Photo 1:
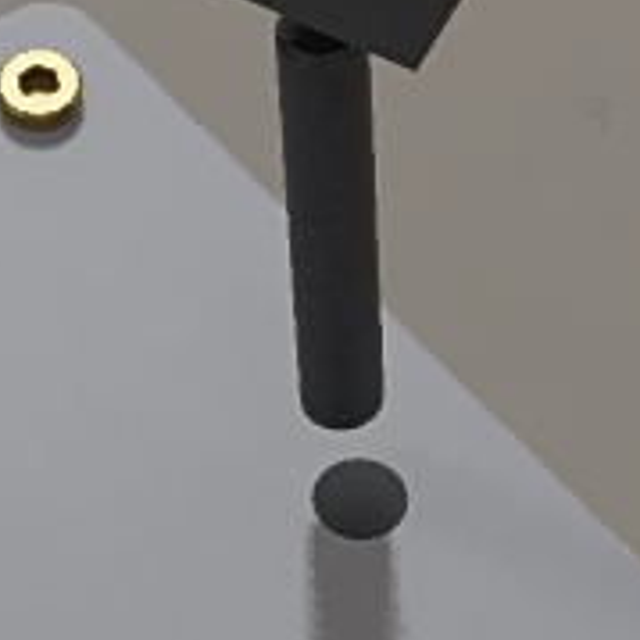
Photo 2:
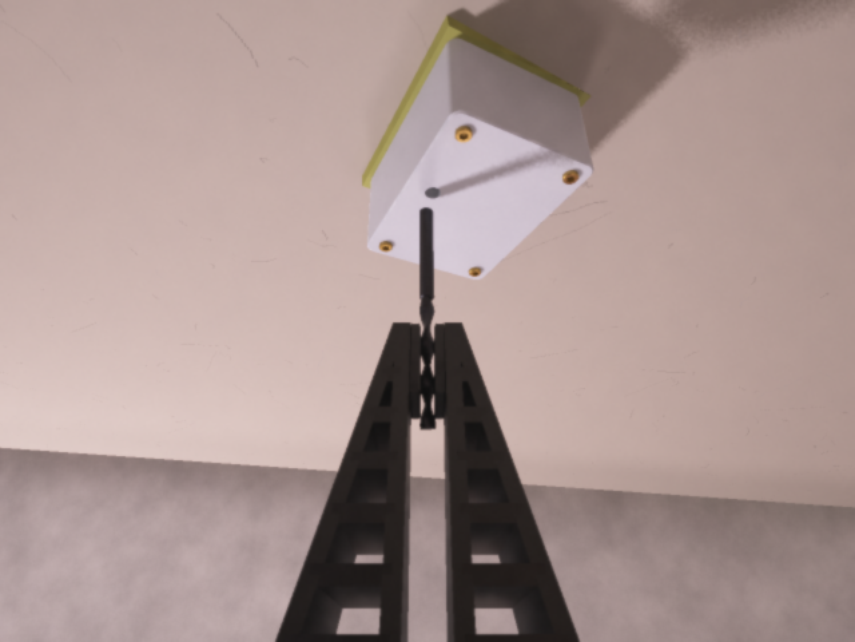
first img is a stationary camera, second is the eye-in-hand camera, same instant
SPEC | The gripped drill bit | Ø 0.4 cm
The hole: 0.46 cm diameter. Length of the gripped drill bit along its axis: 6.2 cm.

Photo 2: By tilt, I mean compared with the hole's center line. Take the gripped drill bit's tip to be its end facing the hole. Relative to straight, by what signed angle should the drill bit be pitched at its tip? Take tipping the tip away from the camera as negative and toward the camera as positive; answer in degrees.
-5.5°

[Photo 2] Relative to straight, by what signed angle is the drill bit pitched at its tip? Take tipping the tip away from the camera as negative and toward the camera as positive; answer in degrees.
+5.5°

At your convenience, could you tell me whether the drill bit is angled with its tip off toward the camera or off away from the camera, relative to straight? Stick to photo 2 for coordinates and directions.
Toward

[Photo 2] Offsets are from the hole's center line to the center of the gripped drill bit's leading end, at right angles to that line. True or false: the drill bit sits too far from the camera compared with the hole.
True

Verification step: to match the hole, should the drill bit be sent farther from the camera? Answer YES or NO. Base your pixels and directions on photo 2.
NO

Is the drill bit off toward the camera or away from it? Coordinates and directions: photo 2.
away

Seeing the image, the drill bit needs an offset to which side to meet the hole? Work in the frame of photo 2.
The right
